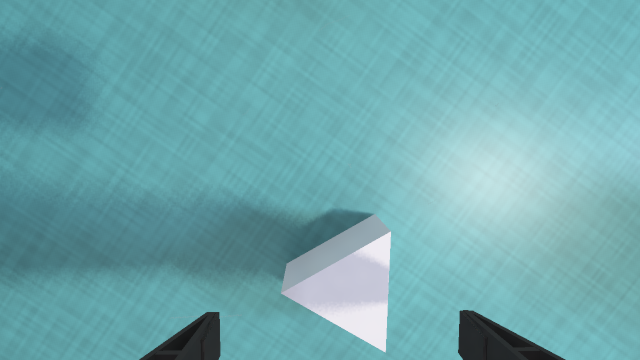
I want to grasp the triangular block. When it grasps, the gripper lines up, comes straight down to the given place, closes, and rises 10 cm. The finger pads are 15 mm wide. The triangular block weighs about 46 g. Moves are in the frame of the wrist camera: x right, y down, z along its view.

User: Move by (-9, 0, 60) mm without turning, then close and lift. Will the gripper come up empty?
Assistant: No

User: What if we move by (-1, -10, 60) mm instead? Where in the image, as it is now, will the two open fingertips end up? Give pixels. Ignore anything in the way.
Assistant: (249, 264) and (412, 264)

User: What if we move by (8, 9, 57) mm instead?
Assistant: (267, 304) and (432, 303)
